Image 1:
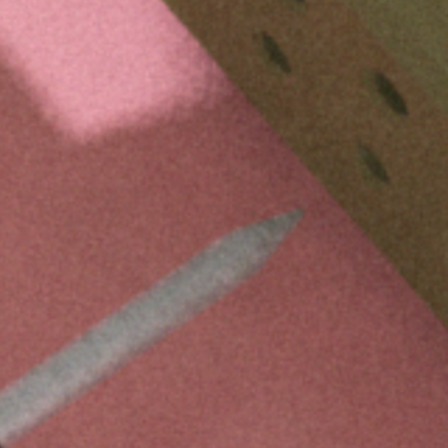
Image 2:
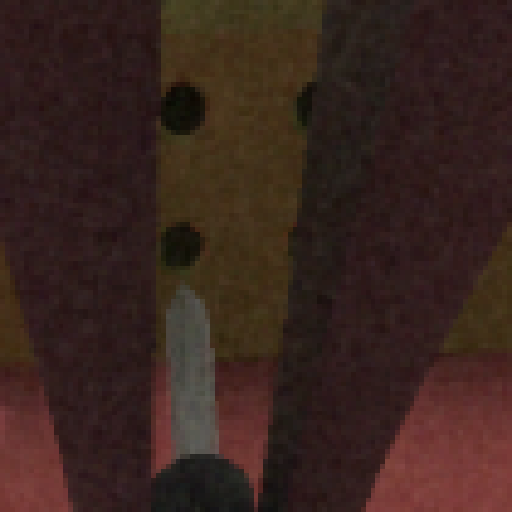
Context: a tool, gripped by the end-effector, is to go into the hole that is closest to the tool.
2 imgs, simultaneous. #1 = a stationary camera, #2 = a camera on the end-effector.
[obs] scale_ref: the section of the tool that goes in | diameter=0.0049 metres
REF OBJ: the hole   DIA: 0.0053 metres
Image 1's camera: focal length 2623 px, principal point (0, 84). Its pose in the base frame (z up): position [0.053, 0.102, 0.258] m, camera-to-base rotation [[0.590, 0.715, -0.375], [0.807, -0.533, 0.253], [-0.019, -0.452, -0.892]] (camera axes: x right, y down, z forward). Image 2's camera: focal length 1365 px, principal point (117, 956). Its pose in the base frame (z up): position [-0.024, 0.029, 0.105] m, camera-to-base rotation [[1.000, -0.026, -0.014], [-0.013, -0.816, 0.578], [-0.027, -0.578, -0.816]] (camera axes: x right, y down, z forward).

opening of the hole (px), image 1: (368, 165)
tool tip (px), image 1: (302, 210)
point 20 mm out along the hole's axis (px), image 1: (209, 276)
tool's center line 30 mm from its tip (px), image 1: (57, 381)
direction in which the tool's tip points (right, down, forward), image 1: [0.81, -0.53, 0.25]
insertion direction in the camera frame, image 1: [0.81, -0.53, 0.25]
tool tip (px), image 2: (183, 285)
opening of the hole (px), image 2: (181, 250)
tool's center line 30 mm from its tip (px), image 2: (195, 437)
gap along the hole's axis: 0.84 cm
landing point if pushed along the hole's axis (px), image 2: (181, 248)
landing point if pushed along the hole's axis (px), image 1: (368, 164)

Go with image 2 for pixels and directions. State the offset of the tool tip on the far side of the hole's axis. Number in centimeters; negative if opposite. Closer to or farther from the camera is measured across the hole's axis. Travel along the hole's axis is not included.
-0.02
